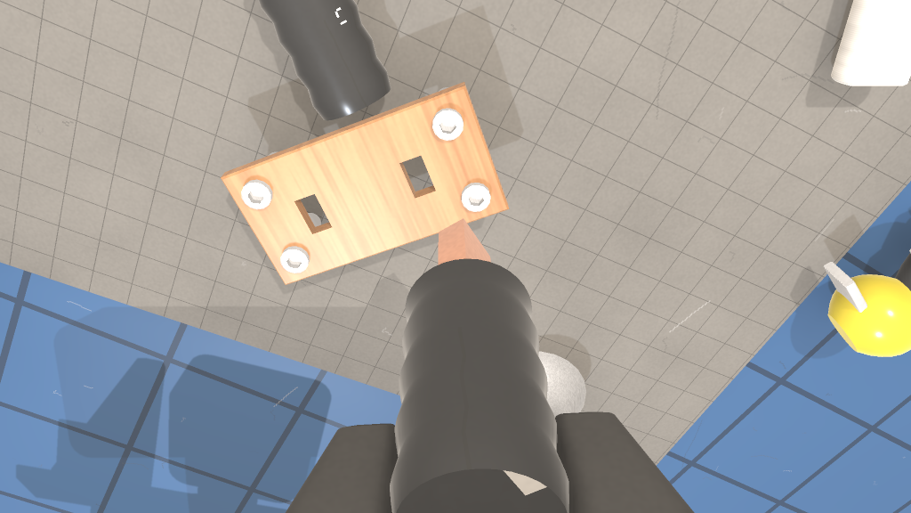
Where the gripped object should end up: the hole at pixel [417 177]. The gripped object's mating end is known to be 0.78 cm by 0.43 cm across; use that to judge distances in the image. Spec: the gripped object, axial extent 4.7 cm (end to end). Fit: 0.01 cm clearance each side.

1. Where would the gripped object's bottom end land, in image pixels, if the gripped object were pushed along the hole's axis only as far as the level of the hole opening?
[458, 163]

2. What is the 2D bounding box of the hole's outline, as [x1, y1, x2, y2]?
[399, 155, 436, 198]

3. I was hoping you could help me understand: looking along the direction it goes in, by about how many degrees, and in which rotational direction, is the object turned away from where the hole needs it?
12° counterclockwise

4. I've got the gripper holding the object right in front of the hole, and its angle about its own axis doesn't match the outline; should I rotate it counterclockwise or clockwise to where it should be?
Rotate it 12° clockwise.

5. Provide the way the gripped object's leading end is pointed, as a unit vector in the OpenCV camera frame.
[-0.02, -0.53, 0.85]

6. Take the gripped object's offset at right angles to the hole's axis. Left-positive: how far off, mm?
-8.1 mm

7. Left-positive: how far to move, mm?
8.1 mm

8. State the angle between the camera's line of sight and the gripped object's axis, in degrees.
31

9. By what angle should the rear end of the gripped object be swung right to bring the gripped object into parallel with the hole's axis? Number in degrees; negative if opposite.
0

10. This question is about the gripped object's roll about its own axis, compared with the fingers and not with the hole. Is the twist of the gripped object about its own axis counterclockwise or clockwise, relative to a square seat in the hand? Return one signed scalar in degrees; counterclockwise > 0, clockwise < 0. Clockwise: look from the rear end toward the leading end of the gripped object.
28

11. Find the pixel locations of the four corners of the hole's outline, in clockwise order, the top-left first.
[399, 163], [421, 155], [436, 190], [414, 198]

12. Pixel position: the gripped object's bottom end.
[464, 243]

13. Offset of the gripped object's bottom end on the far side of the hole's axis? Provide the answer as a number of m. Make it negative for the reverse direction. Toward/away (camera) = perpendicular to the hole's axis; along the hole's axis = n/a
-0.0031

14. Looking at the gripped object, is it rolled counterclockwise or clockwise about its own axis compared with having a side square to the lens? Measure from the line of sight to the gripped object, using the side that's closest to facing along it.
Counterclockwise

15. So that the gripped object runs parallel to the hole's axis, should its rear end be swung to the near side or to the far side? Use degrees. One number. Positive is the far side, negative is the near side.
-2

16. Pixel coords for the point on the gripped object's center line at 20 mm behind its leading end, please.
[469, 326]

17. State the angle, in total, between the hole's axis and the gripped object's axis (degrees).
2
